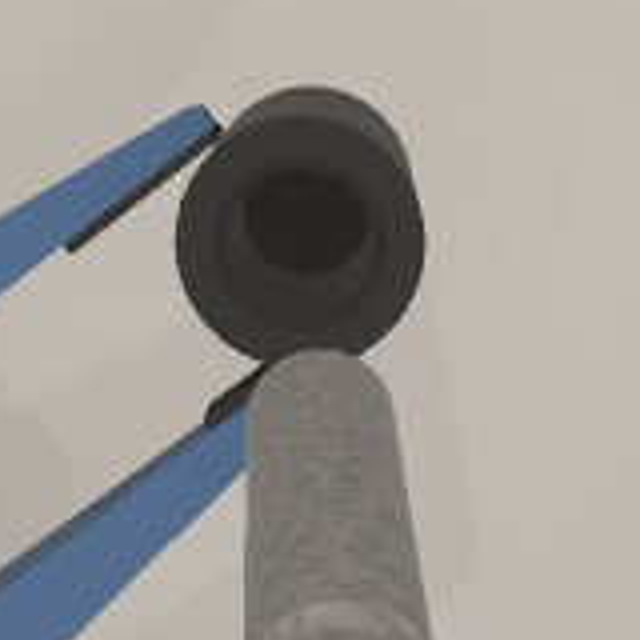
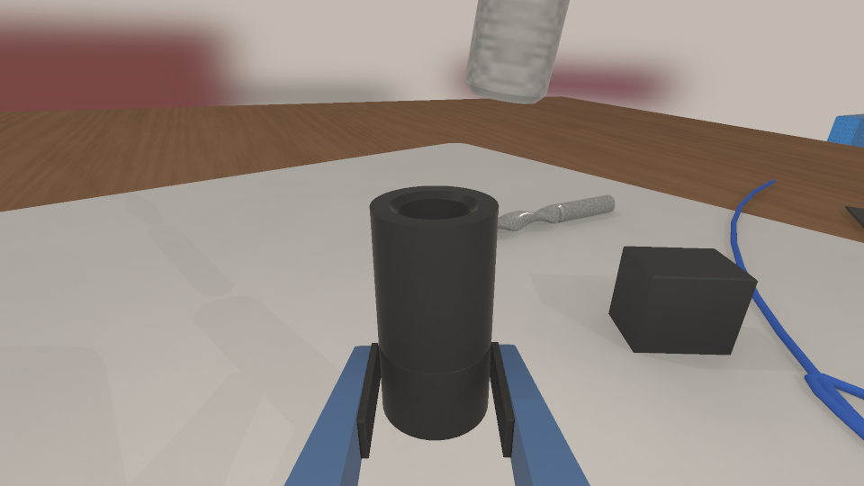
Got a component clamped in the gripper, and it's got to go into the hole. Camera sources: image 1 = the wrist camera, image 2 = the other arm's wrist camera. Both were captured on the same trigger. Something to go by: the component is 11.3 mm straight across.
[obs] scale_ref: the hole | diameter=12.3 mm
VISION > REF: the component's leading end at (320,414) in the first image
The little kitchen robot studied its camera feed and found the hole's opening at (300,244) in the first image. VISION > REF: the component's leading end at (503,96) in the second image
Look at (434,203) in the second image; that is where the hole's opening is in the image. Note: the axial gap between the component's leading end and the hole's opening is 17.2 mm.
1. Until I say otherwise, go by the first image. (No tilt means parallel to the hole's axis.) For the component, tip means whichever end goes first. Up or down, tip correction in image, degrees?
Down 9°
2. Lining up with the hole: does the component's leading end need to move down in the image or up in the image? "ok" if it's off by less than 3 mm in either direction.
Up
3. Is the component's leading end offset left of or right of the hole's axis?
Right
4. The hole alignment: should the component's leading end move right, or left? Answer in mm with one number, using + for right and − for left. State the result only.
-1.9
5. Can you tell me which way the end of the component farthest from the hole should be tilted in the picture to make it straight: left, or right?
Left
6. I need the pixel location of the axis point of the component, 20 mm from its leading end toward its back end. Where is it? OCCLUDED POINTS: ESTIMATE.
(328,520)
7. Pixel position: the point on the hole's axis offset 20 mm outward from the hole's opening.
(292,281)
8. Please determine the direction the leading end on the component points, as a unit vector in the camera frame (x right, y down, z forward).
[-0.05, -0.46, 0.88]
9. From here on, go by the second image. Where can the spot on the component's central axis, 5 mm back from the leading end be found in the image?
(511,57)
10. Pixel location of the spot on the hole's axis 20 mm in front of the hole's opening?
(433,73)
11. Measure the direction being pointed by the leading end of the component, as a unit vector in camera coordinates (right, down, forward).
[-0.14, 0.88, 0.45]
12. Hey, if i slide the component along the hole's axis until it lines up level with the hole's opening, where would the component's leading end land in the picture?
(497,213)
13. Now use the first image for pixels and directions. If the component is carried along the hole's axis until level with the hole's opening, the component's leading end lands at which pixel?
(323,371)
